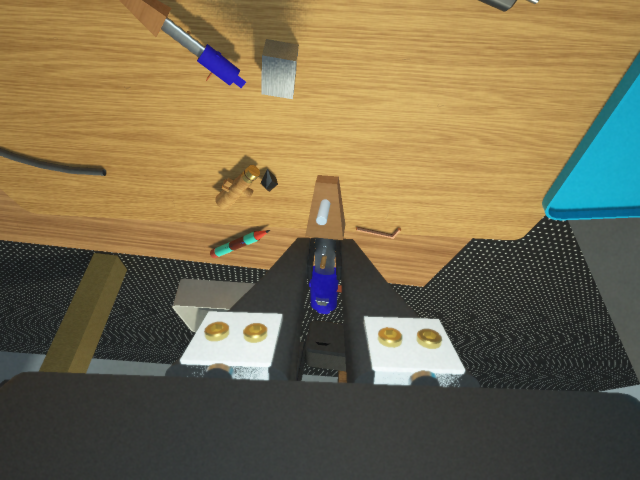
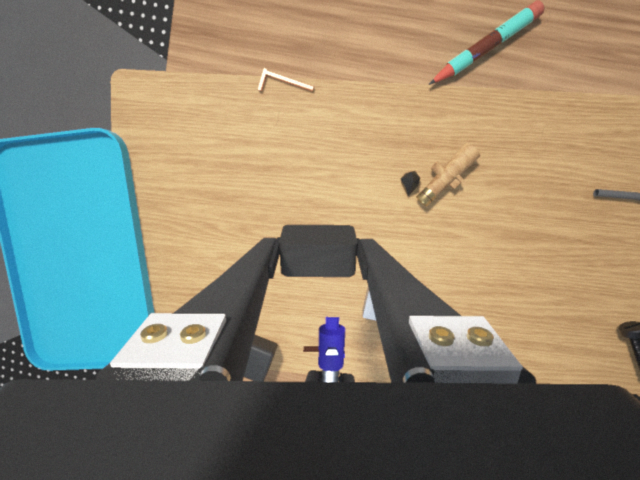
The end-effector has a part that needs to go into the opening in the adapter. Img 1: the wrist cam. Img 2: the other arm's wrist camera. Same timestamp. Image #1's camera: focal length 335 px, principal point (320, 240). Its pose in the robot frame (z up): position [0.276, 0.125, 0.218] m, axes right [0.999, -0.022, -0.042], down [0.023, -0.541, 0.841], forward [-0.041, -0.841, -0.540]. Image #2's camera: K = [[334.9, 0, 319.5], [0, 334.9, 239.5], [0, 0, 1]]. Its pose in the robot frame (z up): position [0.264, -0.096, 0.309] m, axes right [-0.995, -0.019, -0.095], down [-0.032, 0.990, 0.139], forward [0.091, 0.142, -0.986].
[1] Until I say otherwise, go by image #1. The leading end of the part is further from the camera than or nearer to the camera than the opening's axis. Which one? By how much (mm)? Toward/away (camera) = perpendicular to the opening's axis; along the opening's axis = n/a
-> 1.5 mm further
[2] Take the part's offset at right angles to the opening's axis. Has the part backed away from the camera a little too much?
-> Yes
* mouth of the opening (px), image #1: (322, 344)
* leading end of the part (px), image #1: (323, 313)
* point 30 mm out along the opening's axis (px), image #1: (323, 309)
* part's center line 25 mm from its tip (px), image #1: (324, 279)
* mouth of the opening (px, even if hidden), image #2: (333, 272)
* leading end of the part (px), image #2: (332, 317)
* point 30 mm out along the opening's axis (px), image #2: (332, 326)
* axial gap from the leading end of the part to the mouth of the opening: 25.5 mm
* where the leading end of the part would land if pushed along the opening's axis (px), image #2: (334, 270)
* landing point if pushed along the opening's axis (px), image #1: (322, 341)
